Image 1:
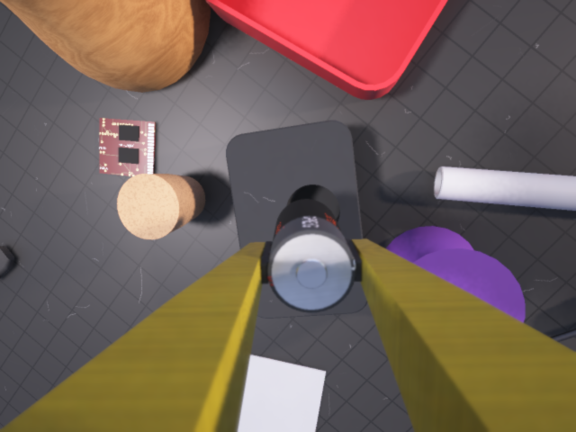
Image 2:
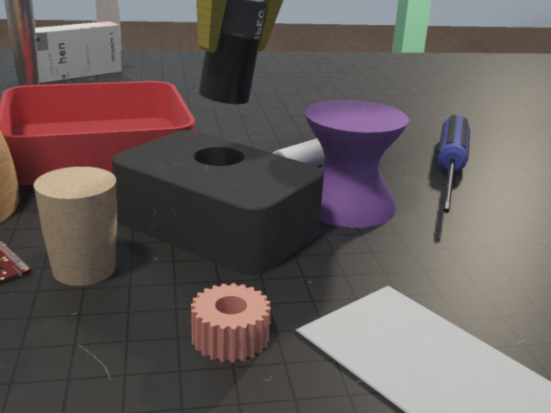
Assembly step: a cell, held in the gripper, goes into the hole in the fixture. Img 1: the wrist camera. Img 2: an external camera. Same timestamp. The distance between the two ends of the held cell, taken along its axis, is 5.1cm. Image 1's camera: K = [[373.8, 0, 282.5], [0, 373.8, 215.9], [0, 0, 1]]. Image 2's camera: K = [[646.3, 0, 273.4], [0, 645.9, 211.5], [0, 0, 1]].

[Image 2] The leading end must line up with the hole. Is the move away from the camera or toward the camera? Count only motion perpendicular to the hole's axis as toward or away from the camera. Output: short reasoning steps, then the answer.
Leading end at (223, 97), hole at (219, 156)
Gap along the axis ≈ 33.2 mm
Pushed straight in, it lands at (222, 157)
Its miss has a component of 1.4 px toward the camera
Scale that way ≈ 0.69 px/mm
Offset = 1.4 / 0.69 = 2.0 mm
=> Away
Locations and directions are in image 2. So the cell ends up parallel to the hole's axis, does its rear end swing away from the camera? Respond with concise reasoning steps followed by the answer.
If it were straight, the cell would be seen about 74° from end-on
It's seen about 76° from end-on
Its rear end leans 76 - 74 = 2° away from the camera, so its leading end points toward the camera
=> No
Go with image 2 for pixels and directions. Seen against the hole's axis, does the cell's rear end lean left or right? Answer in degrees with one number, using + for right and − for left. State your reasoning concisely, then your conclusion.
Leading end at (223, 97)
30 mm back along its center line: (233, 37)
If it were straight, that would be at (224, 37)
The difference has a component of 9.1 px right
At about 2.05 px/mm, that's 9.1 / 2.05 = 4.4 mm
Its rear end leans asin(4.4 / 30) = 8° that way, so its leading end points left
=> +8
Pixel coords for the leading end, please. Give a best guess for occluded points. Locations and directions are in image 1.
(306, 229)
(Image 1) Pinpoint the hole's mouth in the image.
(312, 211)
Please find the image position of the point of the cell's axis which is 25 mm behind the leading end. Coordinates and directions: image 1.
(308, 246)
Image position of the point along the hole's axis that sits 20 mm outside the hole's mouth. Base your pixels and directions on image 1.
(308, 217)
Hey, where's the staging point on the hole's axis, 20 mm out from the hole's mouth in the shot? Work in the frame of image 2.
(219, 120)
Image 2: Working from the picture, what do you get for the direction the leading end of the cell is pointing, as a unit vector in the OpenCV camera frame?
[-0.19, 0.90, 0.39]
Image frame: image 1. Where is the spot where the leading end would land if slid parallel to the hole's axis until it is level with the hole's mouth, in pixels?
(312, 217)
